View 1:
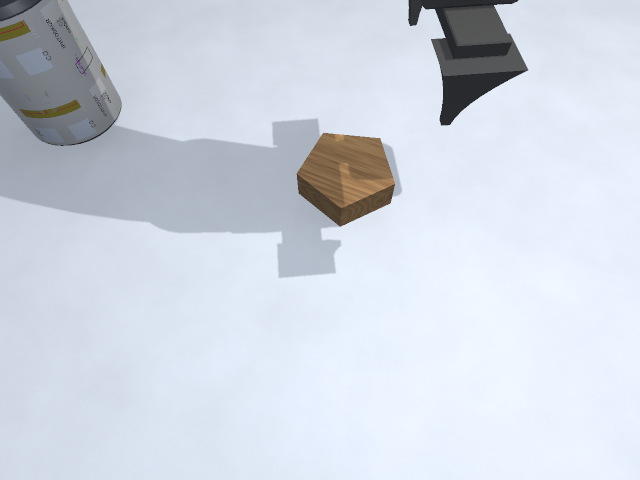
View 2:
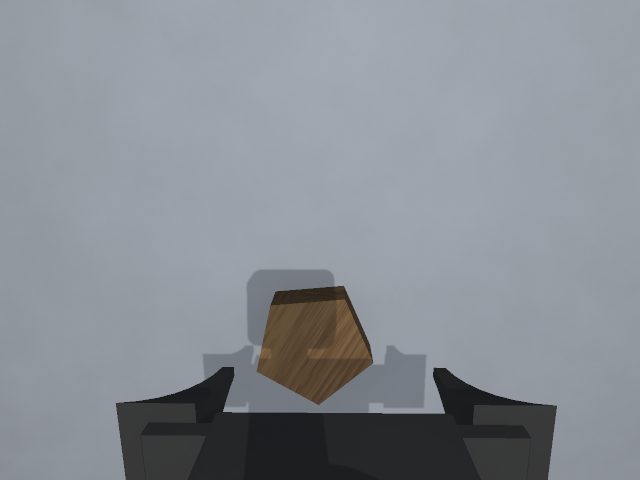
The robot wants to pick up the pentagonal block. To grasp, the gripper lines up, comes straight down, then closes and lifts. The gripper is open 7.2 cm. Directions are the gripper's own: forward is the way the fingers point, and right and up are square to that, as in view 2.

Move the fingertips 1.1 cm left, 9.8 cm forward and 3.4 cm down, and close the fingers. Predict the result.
It's held firmly, and lifts cleanly.

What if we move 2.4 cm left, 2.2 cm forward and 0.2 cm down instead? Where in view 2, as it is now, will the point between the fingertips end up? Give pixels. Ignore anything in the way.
[274, 348]

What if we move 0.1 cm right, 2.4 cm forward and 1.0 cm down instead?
[335, 362]

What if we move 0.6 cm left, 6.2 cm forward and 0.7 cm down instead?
[319, 319]

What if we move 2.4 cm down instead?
[333, 430]

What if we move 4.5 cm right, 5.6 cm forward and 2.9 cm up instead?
[428, 254]

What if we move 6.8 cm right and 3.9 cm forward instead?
[485, 326]

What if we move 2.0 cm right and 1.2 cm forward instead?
[383, 355]

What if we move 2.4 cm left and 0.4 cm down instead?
[267, 381]
